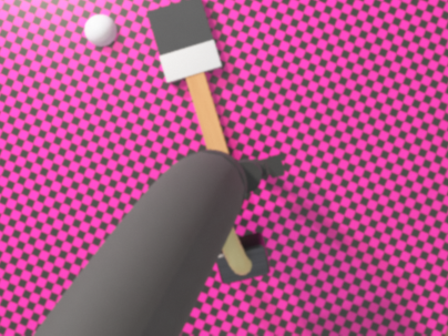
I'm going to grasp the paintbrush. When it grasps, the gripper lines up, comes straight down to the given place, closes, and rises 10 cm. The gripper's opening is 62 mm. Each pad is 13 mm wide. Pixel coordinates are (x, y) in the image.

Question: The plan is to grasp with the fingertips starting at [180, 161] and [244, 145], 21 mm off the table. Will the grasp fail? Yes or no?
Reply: Yes
